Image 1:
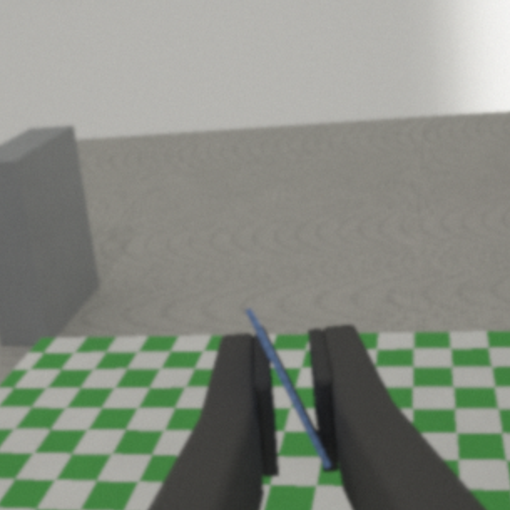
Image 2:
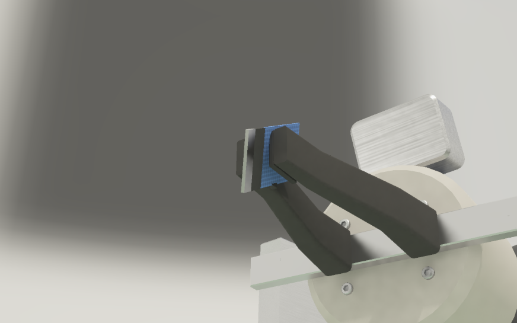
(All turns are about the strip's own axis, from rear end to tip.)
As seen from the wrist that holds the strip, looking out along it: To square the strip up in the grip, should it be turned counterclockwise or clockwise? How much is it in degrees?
22.8 deg clockwise
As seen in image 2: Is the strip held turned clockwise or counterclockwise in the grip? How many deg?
22.8 deg clockwise
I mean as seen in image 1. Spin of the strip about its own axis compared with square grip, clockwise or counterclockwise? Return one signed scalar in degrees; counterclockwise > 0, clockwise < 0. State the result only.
+22.8
